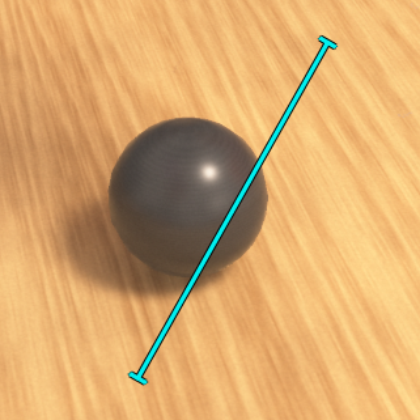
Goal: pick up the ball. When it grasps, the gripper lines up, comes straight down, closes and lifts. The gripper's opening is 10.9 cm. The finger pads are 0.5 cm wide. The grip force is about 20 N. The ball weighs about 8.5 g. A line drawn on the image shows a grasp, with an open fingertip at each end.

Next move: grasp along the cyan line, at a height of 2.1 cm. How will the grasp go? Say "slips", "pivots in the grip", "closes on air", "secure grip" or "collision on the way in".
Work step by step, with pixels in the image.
Open fingertips: (137, 378) and (327, 42)
Way in: clear.
The fingers overlap it by 0.5 cm from their tips.
They meet a corner or a slope.
That's too steep for friction to hold.
Answer: slips
